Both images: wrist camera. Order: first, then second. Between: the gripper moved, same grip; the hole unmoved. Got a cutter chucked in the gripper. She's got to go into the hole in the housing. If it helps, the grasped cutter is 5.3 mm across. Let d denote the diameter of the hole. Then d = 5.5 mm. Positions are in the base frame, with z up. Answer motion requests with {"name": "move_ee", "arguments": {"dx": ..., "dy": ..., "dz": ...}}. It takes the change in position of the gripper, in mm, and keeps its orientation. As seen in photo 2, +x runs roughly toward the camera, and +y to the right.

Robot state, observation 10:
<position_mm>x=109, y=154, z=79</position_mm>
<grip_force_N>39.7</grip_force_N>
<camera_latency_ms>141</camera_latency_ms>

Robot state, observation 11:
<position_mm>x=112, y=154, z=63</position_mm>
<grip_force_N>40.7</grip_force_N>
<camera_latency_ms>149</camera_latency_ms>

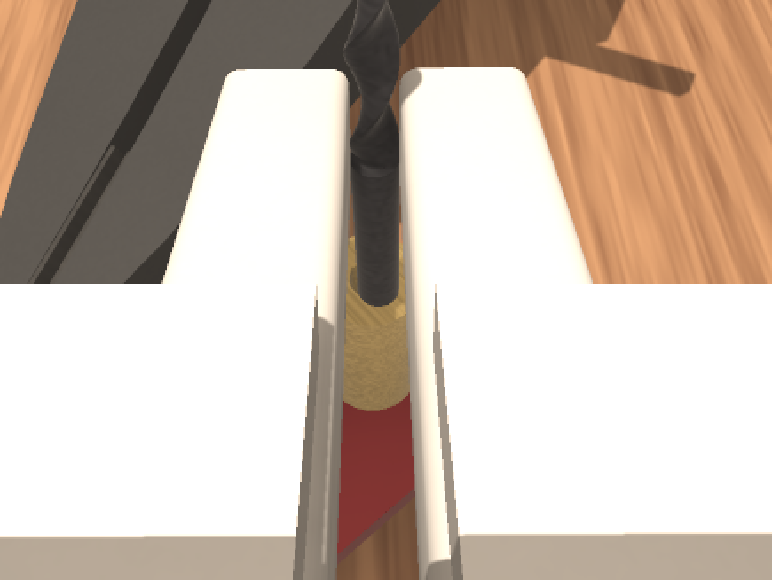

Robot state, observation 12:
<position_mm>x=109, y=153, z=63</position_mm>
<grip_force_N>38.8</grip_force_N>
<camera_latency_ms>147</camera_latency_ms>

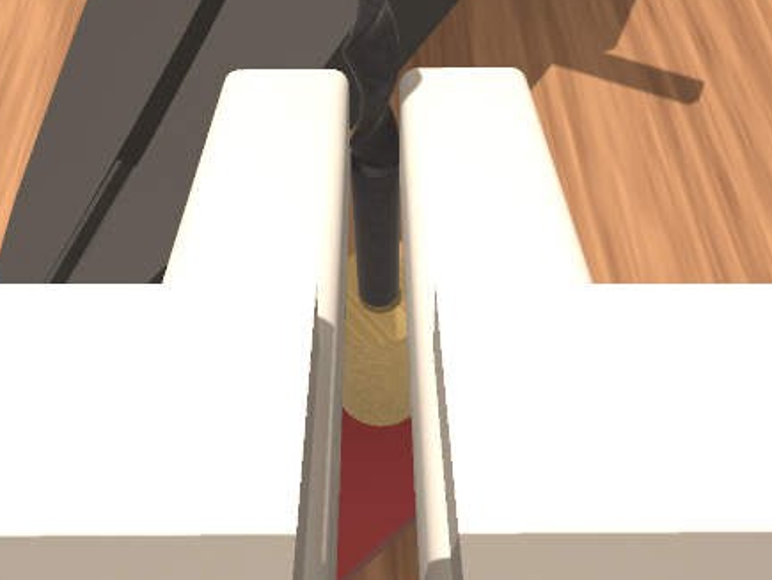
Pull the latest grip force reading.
38.8 N

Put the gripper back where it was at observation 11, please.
{"name": "move_ee", "arguments": {"dx": 3, "dy": 1, "dz": 0}}

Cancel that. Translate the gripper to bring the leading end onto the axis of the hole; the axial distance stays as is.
{"name": "move_ee", "arguments": {"dx": -1, "dy": 0, "dz": 0}}
